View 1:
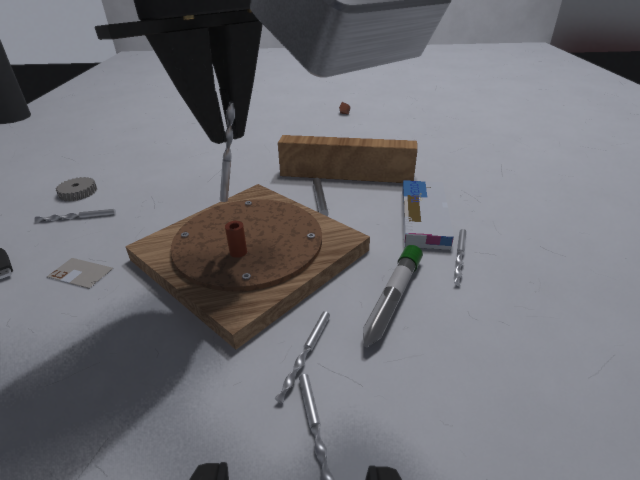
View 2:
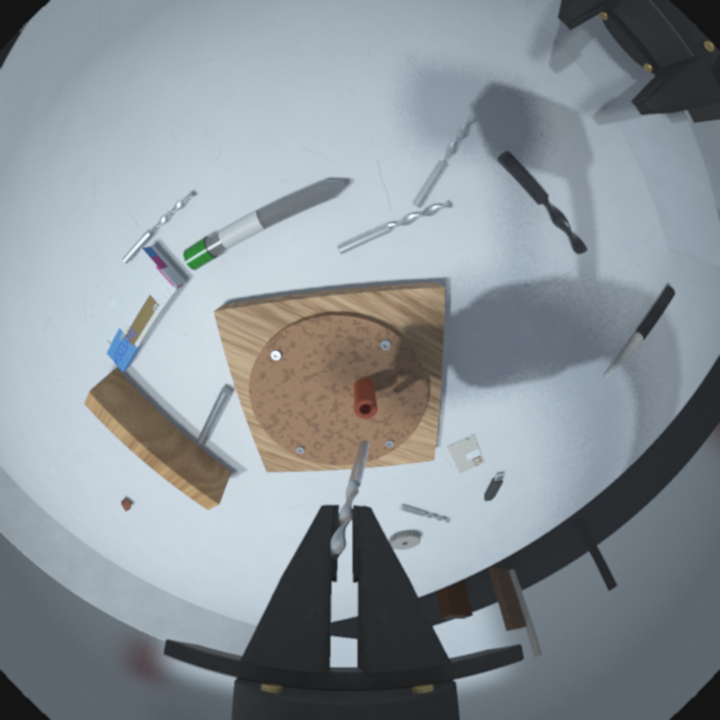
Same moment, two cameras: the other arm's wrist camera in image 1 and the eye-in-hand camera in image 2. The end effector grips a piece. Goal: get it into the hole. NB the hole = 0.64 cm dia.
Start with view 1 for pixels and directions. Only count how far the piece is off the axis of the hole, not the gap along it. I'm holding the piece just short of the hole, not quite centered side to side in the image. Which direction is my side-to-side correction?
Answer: Rightward.
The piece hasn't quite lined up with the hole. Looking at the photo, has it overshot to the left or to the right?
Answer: It has overshot to the left.
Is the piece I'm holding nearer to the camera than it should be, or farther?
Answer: It's farther than it should be.
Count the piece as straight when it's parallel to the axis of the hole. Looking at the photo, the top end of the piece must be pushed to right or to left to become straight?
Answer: left
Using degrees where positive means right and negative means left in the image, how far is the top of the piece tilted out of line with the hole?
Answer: 12°
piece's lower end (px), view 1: (223, 200)
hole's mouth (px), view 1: (234, 225)
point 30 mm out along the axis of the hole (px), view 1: (227, 183)
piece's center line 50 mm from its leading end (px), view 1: (229, 124)
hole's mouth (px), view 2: (365, 409)
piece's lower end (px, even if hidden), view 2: (364, 443)
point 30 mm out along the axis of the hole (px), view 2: (369, 452)
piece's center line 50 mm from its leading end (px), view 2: (343, 526)
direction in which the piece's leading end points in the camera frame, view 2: [0.16, -0.35, 0.92]
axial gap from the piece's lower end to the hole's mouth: 14 mm
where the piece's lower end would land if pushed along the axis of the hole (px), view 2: (363, 425)
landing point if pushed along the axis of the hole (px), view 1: (226, 218)
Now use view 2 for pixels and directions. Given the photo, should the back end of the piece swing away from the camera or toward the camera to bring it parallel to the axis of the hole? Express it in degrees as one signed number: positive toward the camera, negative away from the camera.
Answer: -7
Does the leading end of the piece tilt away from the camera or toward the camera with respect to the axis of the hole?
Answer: away
